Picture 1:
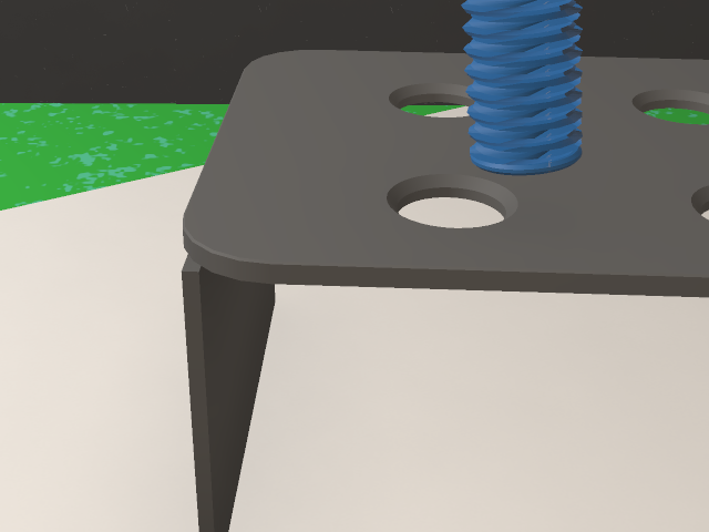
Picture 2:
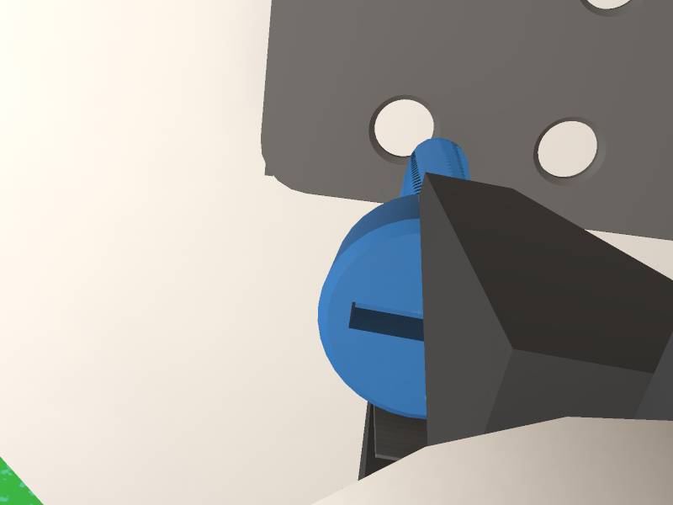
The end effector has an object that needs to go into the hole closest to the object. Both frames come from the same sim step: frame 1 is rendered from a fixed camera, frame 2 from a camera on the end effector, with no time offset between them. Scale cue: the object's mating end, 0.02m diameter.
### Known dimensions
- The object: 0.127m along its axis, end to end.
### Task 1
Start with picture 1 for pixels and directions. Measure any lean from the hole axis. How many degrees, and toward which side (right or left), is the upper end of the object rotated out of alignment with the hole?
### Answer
6.7° to the left
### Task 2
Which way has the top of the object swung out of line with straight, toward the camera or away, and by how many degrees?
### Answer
Away from the camera, 3.5°
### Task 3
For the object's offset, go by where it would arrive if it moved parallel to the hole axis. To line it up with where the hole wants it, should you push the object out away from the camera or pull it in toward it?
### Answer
Push out
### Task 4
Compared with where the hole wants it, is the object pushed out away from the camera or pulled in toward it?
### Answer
Pulled in
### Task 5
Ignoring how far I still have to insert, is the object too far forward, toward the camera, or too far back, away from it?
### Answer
It's too far forward.
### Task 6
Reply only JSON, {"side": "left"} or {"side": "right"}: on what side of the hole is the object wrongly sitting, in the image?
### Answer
{"side": "right"}
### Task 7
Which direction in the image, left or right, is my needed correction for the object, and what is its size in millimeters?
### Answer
Left, 13 mm
